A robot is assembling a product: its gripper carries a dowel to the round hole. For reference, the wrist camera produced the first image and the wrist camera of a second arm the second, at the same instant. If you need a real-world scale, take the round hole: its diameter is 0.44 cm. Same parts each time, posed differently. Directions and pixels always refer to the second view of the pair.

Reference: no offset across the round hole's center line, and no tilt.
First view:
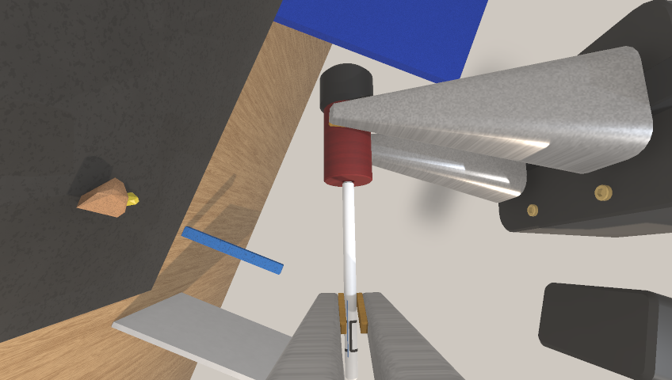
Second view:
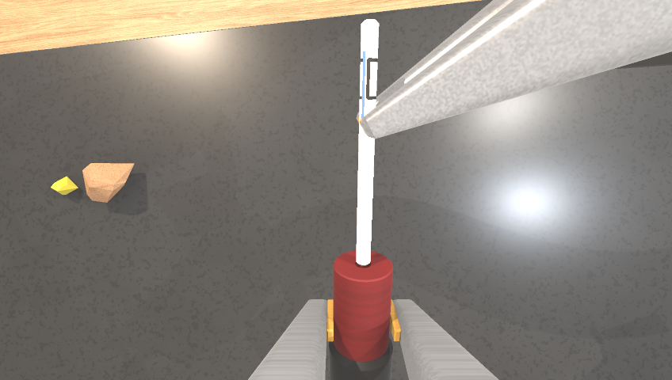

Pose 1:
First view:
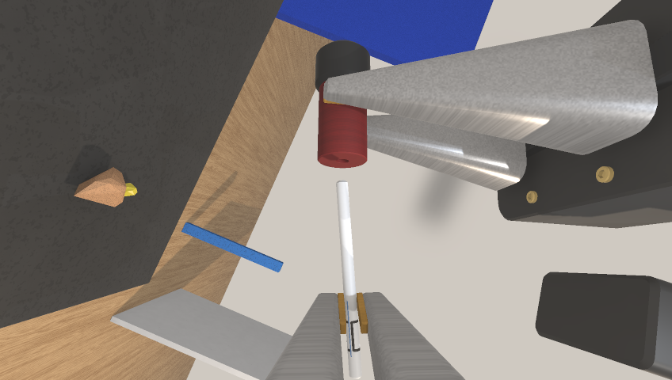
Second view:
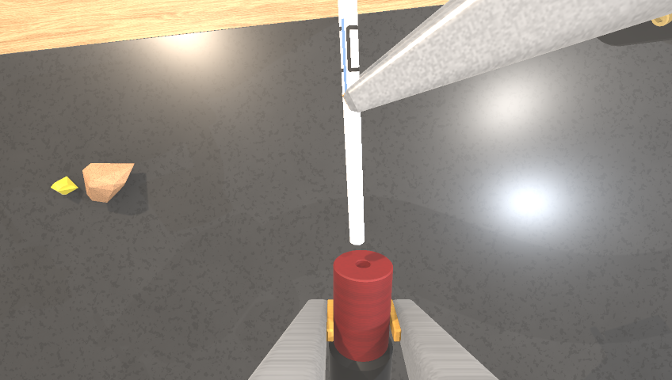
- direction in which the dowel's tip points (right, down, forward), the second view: [0.06, 0.92, 0.38]
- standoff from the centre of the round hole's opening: 6.7 mm

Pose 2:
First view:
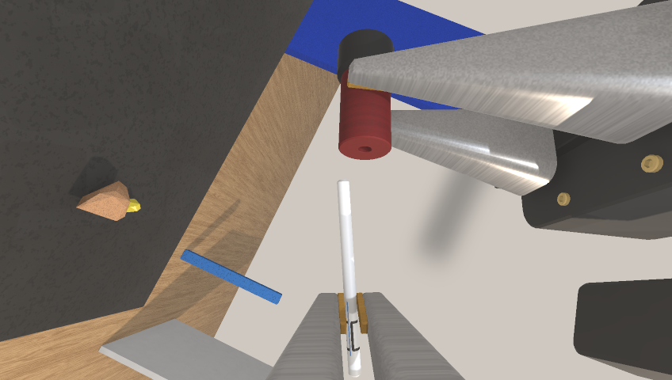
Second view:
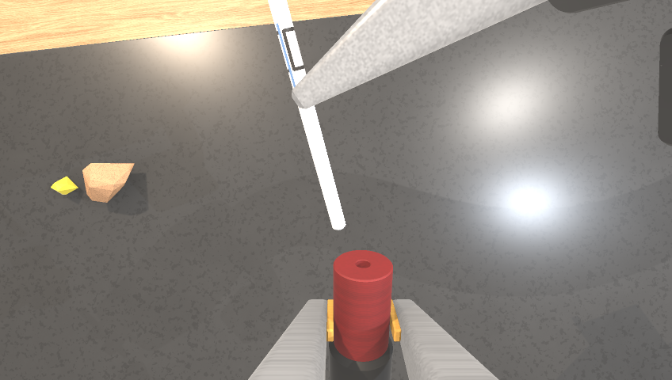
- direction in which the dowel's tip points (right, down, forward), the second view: [0.23, 0.89, 0.40]
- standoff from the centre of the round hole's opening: 8.5 mm

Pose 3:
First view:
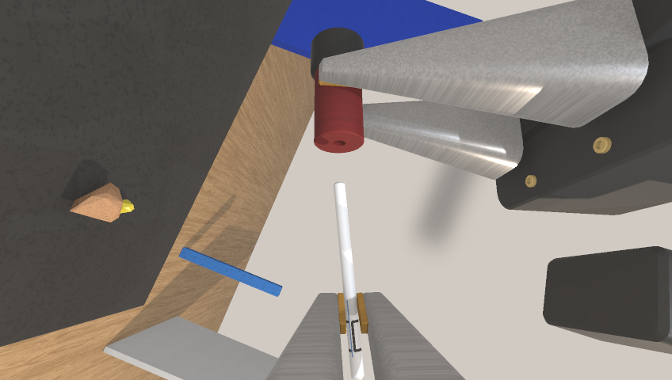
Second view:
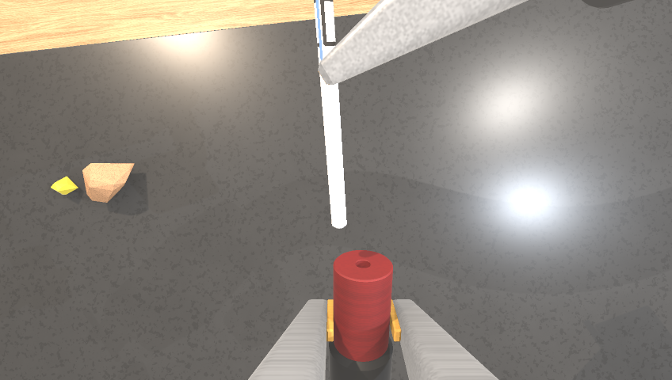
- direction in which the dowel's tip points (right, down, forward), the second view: [0.07, 0.92, 0.38]
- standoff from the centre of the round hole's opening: 12.0 mm

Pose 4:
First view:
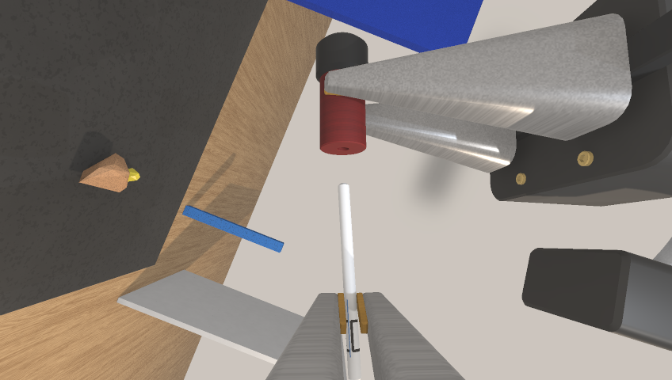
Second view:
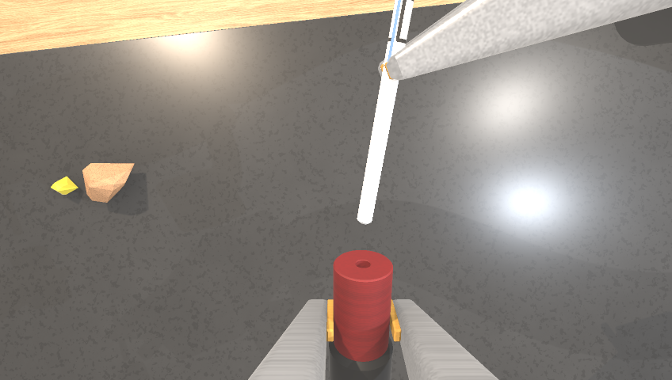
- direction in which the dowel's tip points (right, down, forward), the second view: [-0.13, 0.93, 0.33]
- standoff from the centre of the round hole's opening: 13.2 mm

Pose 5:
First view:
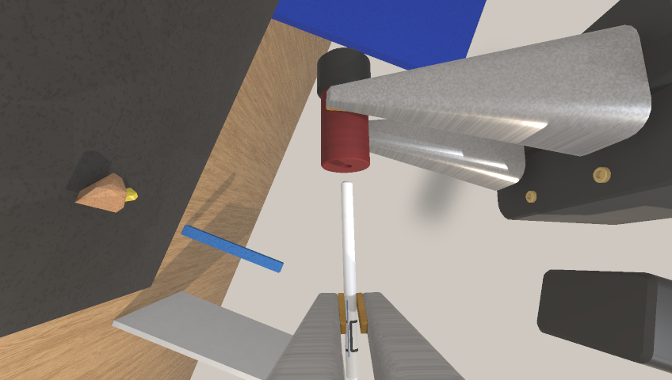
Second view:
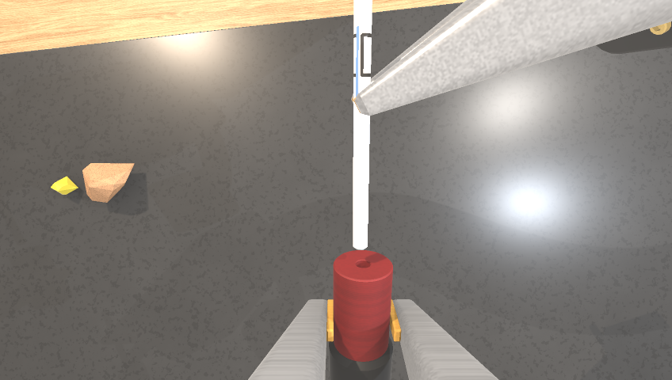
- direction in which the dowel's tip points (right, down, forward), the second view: [0.01, 0.95, 0.31]
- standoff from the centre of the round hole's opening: 5.3 mm
